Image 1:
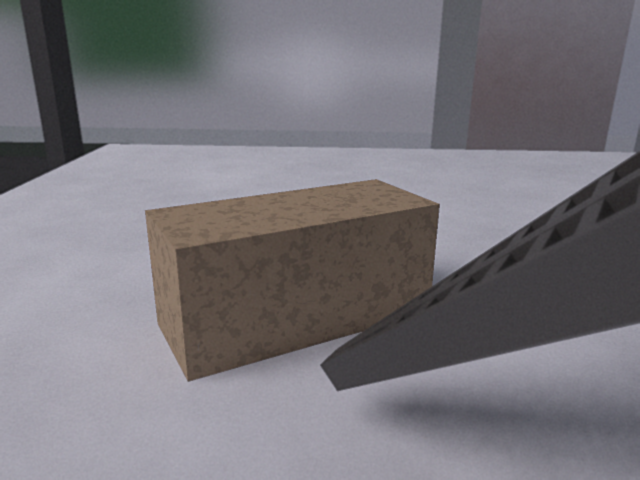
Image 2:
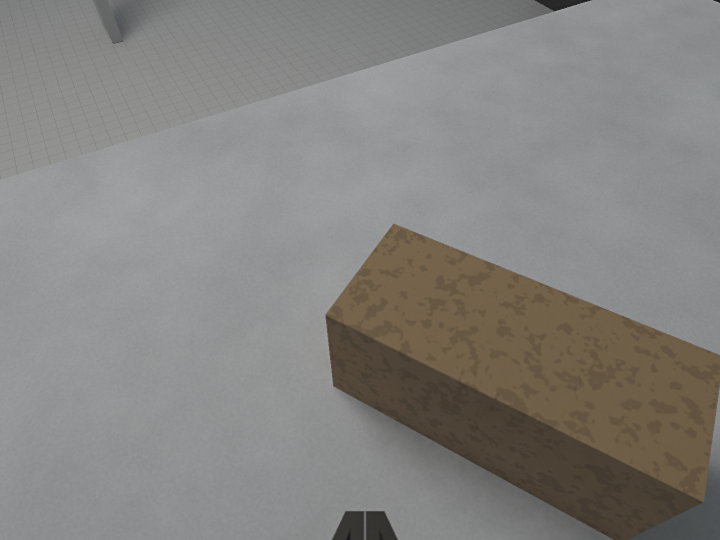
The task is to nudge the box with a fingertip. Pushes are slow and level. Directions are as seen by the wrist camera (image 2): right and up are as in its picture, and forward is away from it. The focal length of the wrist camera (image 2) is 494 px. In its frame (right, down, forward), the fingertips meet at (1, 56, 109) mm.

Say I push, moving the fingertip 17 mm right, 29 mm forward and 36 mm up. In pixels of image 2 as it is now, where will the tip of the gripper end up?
(423, 343)

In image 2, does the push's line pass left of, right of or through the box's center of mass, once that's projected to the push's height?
Left of it

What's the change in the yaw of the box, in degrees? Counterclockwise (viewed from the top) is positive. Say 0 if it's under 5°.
-27

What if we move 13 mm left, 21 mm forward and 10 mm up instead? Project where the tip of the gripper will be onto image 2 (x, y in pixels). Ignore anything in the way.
(313, 447)
